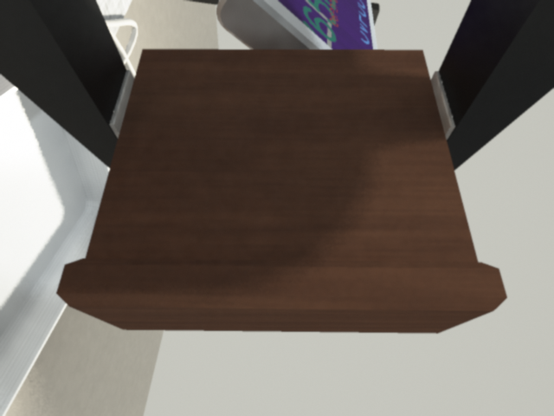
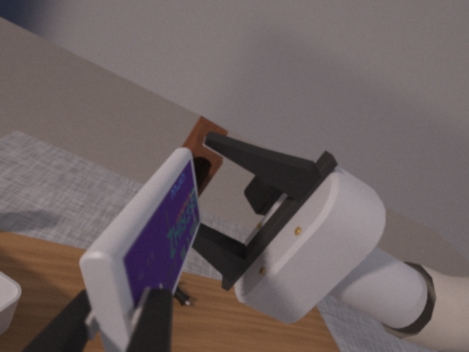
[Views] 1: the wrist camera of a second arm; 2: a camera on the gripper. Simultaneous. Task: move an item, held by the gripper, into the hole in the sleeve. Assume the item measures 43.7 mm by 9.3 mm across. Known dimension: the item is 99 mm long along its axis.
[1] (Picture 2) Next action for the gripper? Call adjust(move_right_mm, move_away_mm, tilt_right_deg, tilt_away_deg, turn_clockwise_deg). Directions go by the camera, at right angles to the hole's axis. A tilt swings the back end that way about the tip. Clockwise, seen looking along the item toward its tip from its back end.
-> adjust(-1.3, 5.6, 7, 7, 39)

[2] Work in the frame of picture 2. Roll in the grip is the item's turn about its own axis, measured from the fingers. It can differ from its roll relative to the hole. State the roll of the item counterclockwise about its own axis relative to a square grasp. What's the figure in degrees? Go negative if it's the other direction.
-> 6

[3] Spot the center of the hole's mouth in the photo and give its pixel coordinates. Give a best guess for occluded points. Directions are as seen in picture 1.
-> [281, 84]

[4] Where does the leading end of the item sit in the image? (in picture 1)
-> [309, 71]

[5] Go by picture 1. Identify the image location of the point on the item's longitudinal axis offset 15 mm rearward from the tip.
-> [311, 34]

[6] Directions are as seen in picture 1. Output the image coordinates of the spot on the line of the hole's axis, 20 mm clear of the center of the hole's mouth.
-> [282, 21]

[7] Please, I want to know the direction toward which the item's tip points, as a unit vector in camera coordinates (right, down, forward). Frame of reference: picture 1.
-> [-0.09, 0.80, -0.59]

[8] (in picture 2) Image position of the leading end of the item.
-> [188, 187]

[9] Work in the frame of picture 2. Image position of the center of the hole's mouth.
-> [184, 191]

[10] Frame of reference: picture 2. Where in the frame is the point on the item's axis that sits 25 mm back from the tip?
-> [177, 207]

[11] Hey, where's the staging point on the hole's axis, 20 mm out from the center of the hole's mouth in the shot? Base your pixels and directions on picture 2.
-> [179, 212]

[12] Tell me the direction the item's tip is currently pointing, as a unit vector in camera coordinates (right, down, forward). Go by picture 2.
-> [0.08, -0.34, 0.94]

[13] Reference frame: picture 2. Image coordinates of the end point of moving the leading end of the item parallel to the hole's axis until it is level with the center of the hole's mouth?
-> [189, 183]

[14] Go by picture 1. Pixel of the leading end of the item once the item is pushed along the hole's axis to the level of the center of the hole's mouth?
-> [310, 86]
